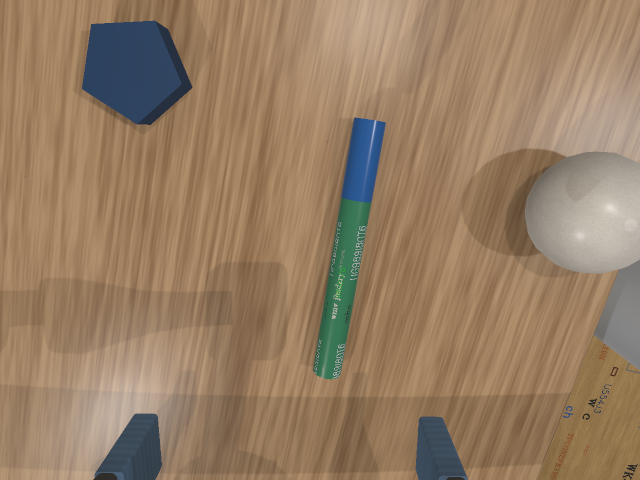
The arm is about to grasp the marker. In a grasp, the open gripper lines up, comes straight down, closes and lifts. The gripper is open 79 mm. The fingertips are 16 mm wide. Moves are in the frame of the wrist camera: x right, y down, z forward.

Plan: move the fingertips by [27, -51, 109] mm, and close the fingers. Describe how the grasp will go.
It's held firmly, and lifts cleanly.

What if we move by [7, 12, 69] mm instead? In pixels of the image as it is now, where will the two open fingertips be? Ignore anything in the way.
[228, 399] and [399, 401]

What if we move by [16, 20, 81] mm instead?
[252, 407] and [415, 409]

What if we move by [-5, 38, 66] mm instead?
[199, 461] and [374, 463]

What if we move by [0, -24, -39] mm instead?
[100, 409] and [453, 413]

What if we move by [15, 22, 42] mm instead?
[234, 448] and [431, 451]

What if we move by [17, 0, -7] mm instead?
[210, 450] and [479, 453]

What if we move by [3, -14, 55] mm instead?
[212, 350] and [396, 352]
